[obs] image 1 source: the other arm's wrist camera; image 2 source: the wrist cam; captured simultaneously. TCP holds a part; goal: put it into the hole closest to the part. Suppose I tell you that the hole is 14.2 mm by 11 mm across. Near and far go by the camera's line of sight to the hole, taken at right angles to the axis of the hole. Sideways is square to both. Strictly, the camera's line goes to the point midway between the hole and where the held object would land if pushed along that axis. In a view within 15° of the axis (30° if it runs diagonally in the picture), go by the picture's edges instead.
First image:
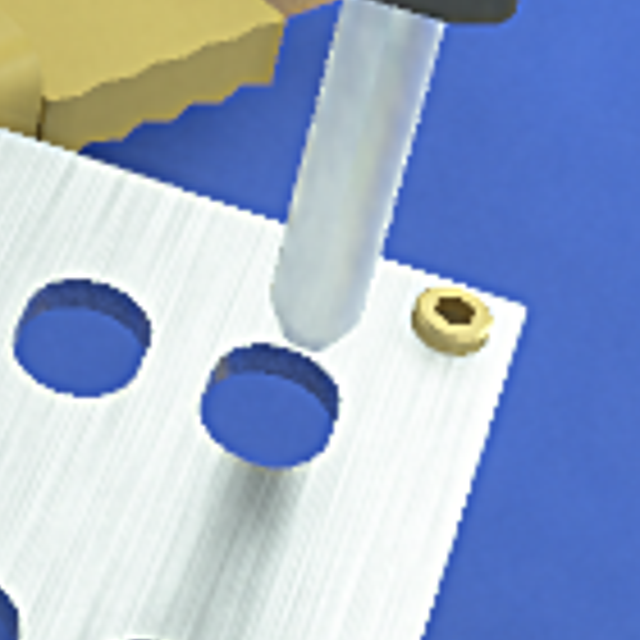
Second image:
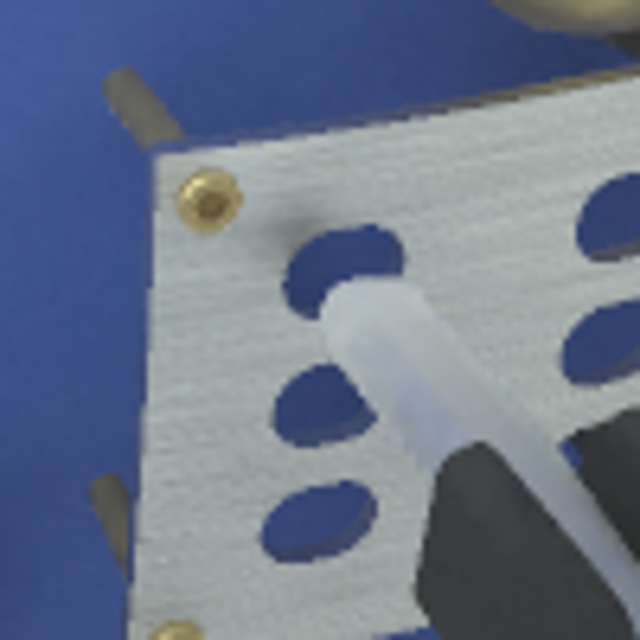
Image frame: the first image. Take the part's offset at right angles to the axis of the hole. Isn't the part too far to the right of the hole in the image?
Yes
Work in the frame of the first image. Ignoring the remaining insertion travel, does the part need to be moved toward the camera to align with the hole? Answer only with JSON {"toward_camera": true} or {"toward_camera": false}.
{"toward_camera": true}
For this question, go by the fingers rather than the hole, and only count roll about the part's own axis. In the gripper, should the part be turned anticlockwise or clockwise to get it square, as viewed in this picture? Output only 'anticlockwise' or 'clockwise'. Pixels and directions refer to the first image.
clockwise
